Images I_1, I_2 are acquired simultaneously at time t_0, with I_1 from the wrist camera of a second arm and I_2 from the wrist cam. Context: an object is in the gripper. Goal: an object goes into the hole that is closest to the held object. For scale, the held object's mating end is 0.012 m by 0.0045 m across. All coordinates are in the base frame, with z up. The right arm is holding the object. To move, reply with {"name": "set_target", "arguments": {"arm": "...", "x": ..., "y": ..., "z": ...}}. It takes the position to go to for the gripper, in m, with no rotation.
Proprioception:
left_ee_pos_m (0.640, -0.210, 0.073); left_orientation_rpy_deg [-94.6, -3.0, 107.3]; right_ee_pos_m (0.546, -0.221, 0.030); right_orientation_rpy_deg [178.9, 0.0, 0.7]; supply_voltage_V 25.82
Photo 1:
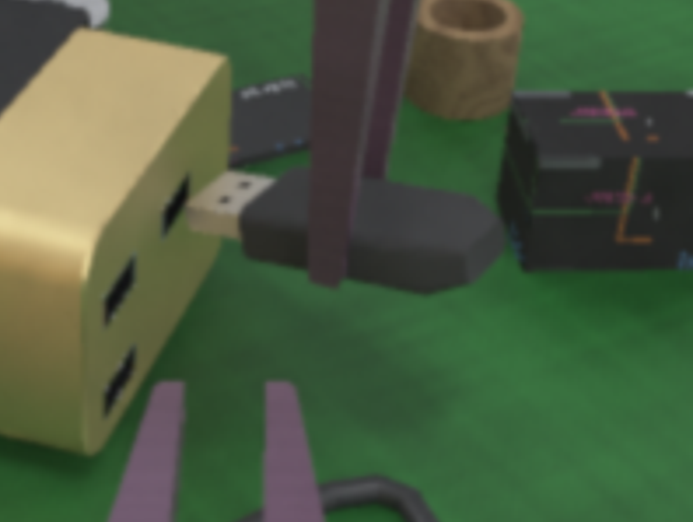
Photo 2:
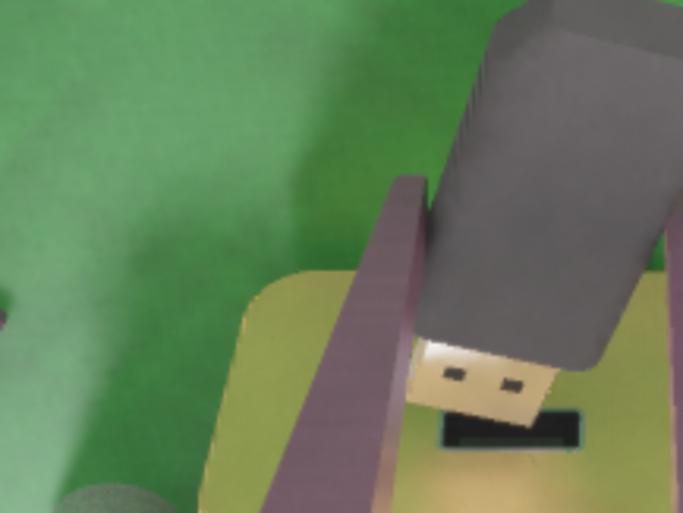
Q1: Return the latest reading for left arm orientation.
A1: [-94.6, -3.0, 107.3]
